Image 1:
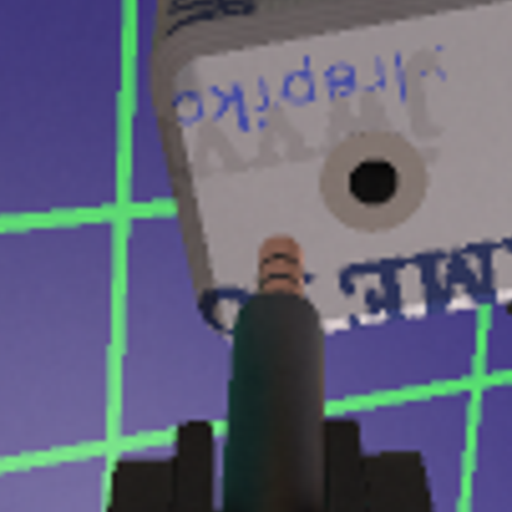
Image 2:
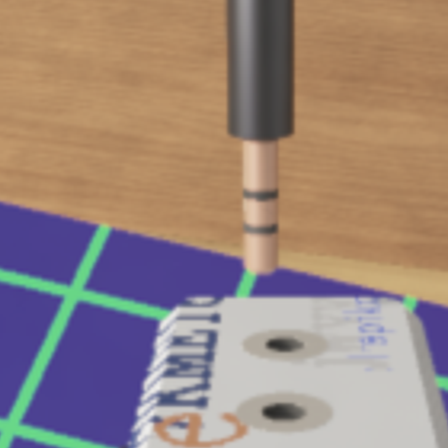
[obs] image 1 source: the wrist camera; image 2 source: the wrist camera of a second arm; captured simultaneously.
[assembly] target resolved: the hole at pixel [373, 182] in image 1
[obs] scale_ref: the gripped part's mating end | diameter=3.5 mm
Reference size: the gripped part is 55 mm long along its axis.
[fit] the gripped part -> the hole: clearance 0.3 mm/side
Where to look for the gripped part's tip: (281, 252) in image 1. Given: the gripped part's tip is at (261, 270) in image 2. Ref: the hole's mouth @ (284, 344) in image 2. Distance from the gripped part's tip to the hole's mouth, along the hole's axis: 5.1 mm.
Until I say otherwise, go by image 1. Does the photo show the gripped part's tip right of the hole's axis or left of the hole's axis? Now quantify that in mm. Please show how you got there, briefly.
Tip at (281, 252), hole at (373, 182)
Gap along the axis ≈ 5.1 mm
Pushed straight in, it lands at (280, 227)
Its miss has a component of 97.6 px left
Scale that way ≈ 12.44 px/mm
Offset = 97.6 / 12.44 = 7.8 mm
So: left, 7.8 mm
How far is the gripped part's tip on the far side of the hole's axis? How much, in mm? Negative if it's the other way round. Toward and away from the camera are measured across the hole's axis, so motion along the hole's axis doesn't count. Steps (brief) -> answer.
Image 1: tip at (281, 252), hole at (373, 182)
Image 2: tip at (261, 270), hole at (284, 344)
Let g be the gap along the axis, d the offset away from image 1's camera, and s the offset to the right in image 1
s ≈ -7.8 mm
In image 1 it looks 4.3 mm out along the axis: 0.38 g + 0.92 d + 0.06 s = 4.3
In image 2 it looks 7.6 mm out along the axis: 0.93 g + 0.03 d - 0.36 s = 7.6
Solving: g = 5.1 mm, d = 3.1 mm
So: 3.1
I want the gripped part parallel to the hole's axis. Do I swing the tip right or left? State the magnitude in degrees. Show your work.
Tip at (281, 252)
30 mm back along its center line: (274, 437)
If it were straight, that would be at (289, 437)
The difference has a component of 14.4 px left
At about 15.18 px/mm, that's 14.4 / 15.18 = 0.9 mm
Its back end leans asin(0.9 / 30) = 2° that way, so its tip points right
So: left, 2°
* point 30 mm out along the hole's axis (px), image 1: (399, 350)
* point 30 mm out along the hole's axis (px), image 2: (284, 30)
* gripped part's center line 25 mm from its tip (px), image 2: (260, 17)
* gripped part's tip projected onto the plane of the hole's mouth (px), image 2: (262, 316)
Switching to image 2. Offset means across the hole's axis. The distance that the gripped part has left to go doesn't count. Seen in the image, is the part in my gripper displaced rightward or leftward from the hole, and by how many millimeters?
Leftward, 2.3 mm
